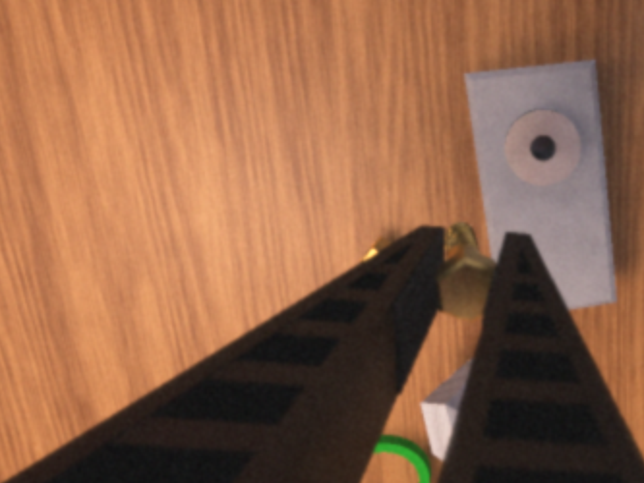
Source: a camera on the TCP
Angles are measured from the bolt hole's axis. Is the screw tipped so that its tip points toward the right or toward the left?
Its tip points toward the left.
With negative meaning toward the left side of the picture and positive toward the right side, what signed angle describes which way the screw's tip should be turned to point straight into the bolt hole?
+7°
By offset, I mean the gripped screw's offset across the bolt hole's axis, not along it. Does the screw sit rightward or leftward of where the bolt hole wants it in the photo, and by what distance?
Leftward, 19.6 mm
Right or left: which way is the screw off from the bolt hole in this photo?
It's off to the left.
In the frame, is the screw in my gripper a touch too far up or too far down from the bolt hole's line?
down
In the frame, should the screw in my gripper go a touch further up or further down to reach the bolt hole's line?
up
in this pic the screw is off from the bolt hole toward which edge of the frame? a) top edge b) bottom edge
b
